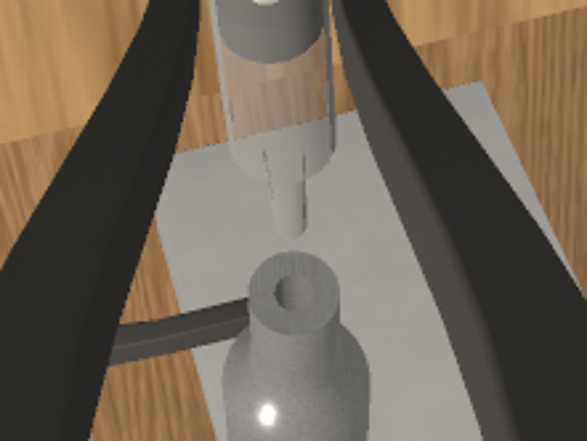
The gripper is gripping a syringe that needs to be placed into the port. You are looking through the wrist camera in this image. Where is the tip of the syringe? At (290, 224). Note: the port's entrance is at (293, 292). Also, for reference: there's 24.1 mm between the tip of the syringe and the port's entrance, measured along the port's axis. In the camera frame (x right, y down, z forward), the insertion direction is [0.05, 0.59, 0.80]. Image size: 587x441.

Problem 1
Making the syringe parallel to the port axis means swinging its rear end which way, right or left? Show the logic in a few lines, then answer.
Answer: Tip at (290, 224)
30 mm back along its center line: (277, 89)
If it were straight, that would be at (287, 92)
The difference has a component of 9.4 px left
At about 9.37 px/mm, that's 9.4 / 9.37 = 1.0 mm
Its rear end leans asin(1.0 / 30) = 2° that way, so its tip points right
Final answer: right
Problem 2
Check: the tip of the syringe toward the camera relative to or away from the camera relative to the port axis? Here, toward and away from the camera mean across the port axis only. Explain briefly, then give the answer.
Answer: Tip at (290, 224), port at (293, 292)
Gap along the axis ≈ 24.1 mm
Pushed straight in, it lands at (293, 312)
Its miss has a component of 19.9 px toward the camera
Scale that way ≈ 7.09 px/mm
Offset = 19.9 / 7.09 = 2.8 mm
Final answer: toward
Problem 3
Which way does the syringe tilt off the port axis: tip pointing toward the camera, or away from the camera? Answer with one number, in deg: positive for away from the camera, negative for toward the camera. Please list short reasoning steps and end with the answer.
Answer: If it were straight, the syringe would be seen about 28° from end-on
It's seen about 29° from end-on
Its rear end leans 29 - 28 = 1° away from the camera, so its tip points toward the camera
Final answer: -1
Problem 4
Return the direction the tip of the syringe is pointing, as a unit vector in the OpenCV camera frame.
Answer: [0.09, 0.60, 0.79]
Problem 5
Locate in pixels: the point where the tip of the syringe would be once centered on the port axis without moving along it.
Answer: (291, 204)
